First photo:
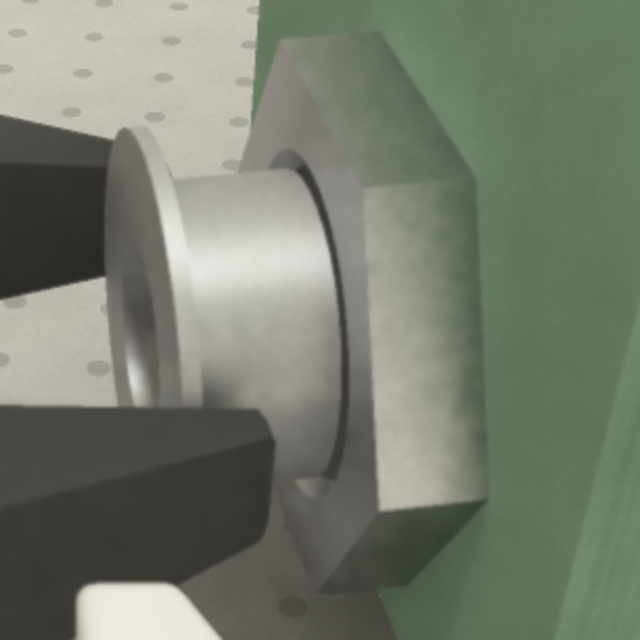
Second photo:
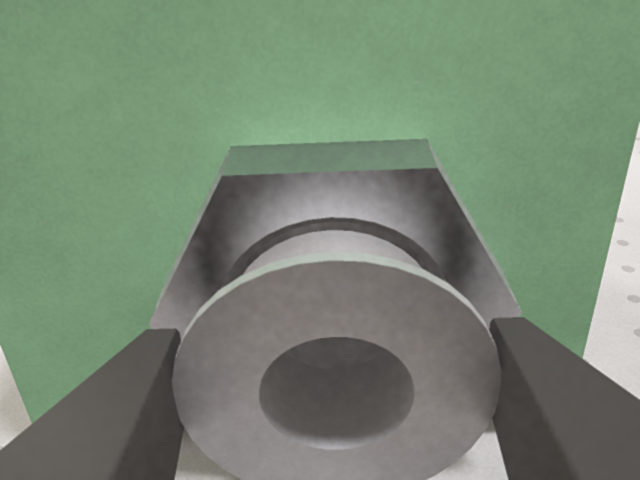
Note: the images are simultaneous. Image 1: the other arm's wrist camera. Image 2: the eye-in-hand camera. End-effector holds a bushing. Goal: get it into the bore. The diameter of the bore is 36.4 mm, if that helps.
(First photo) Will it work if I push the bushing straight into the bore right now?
Yes. It's lined up and straight, so guide it straight in.
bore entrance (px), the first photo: [297, 325]
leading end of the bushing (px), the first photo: [296, 324]
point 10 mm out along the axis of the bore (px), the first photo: [212, 333]
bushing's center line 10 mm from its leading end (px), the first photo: [210, 333]
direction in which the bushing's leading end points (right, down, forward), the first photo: [0.99, -0.10, 0.07]
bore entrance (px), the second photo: [334, 319]
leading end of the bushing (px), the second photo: [333, 319]
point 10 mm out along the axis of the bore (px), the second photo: [335, 358]
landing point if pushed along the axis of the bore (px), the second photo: [333, 318]
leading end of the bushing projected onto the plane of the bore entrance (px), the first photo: [297, 324]
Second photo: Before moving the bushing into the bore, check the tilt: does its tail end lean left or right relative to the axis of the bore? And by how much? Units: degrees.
0°
